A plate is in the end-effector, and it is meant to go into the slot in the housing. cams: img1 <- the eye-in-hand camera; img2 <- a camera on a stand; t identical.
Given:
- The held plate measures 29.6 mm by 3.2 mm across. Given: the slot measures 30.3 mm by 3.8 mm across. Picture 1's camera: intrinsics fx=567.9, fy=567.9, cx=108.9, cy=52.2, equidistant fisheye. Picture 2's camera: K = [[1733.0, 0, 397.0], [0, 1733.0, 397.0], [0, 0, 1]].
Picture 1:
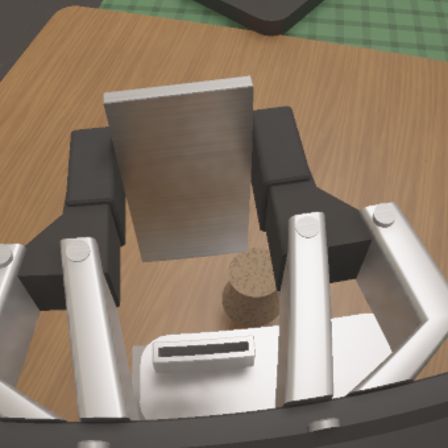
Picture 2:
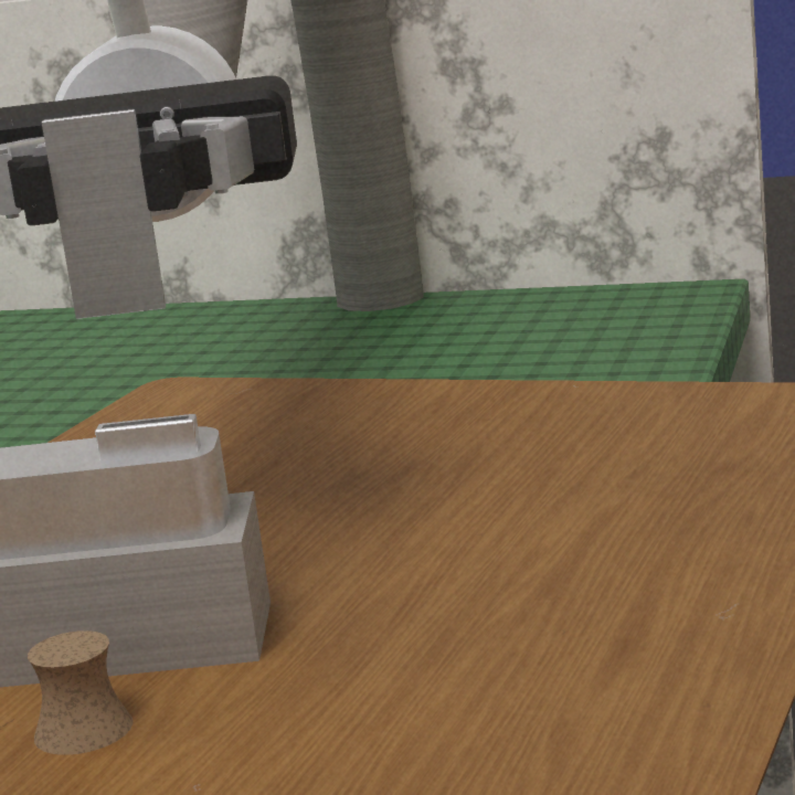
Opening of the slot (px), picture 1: (203, 349)
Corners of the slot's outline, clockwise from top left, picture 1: (158, 347), (248, 340), (249, 351), (158, 357)
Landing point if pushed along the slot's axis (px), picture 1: (199, 311)
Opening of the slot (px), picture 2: (145, 422)
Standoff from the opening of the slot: 43 mm

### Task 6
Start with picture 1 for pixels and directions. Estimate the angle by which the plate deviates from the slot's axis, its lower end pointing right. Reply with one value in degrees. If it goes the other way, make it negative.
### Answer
0.0
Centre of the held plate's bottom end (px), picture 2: (121, 312)
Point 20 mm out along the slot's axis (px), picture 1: (202, 328)
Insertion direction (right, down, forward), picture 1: [0.16, 0.76, 0.63]

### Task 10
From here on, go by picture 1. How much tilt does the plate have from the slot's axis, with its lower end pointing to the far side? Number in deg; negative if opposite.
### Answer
0.0
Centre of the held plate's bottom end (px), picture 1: (194, 253)
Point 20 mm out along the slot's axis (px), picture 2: (136, 366)
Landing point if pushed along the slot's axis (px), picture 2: (141, 434)
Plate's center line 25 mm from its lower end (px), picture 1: (189, 204)

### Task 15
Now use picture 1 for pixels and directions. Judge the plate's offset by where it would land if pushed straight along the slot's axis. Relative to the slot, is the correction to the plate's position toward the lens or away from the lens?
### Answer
Toward the lens
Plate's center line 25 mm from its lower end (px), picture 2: (108, 238)

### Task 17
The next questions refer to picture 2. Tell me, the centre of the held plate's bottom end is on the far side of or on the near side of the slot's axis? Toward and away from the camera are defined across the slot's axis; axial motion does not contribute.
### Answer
Near side

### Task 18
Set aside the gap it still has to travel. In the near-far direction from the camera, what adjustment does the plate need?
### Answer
Move it farther from the camera.
